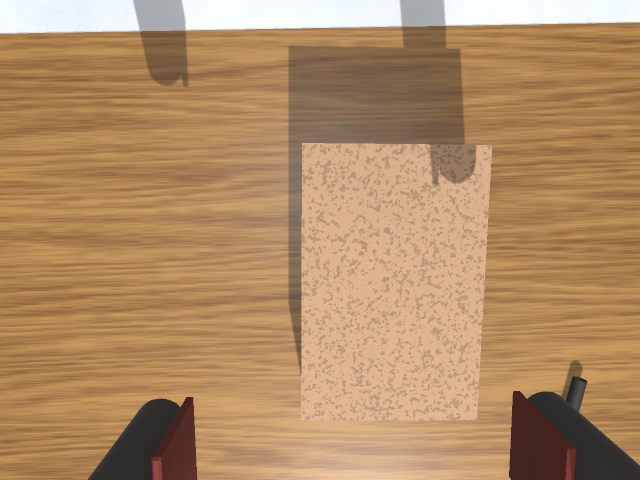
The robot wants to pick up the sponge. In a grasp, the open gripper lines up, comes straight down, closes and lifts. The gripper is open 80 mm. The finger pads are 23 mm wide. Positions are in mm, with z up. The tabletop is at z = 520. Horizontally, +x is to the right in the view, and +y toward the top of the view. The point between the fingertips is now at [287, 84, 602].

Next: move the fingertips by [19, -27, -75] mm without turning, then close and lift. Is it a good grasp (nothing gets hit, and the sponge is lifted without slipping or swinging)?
Yes

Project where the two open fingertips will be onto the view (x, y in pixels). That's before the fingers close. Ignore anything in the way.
[287, 400] and [475, 397]

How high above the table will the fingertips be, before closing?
7 mm
